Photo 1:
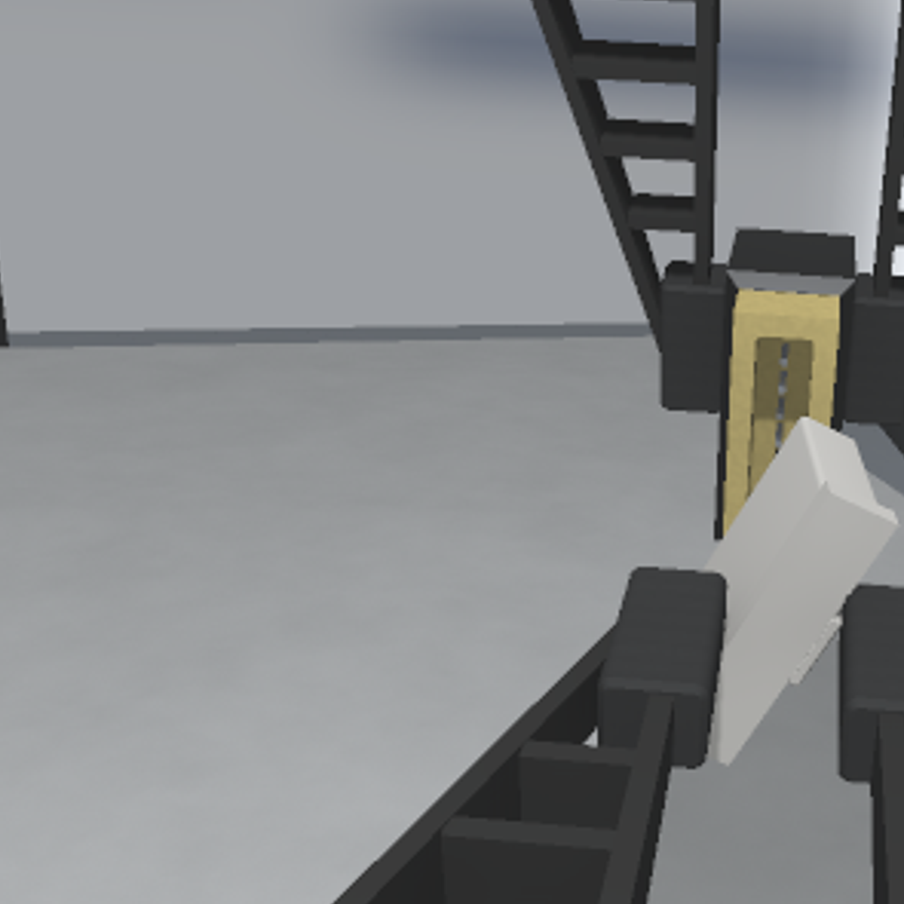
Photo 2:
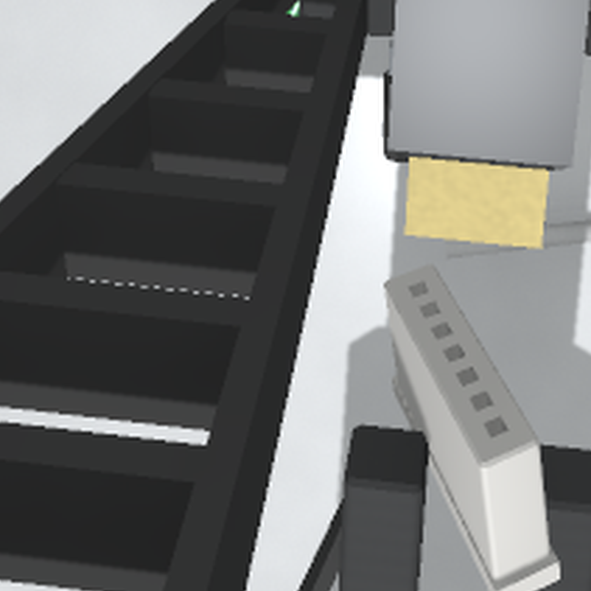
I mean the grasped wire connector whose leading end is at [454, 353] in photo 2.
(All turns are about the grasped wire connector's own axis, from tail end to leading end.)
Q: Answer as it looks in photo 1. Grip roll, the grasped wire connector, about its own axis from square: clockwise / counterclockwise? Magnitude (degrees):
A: clockwise, 27°
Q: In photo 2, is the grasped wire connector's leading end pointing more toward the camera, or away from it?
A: toward
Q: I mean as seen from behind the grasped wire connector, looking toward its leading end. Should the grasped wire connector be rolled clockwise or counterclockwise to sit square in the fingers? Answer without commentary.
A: counterclockwise
